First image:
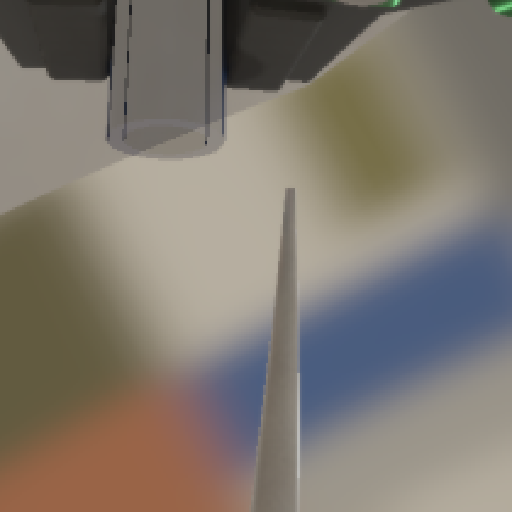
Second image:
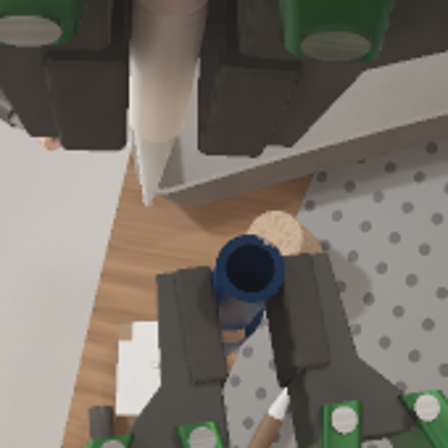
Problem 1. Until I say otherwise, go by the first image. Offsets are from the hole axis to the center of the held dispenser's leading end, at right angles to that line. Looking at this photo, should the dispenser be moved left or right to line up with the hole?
It should be moved left.
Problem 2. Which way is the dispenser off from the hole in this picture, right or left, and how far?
Right, 13.3 mm
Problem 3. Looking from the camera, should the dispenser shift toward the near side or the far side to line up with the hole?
Near side
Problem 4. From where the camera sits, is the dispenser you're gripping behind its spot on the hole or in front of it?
Behind
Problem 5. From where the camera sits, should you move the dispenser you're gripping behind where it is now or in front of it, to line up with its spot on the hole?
In front
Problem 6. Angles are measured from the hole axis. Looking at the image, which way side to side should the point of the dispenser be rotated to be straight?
Left
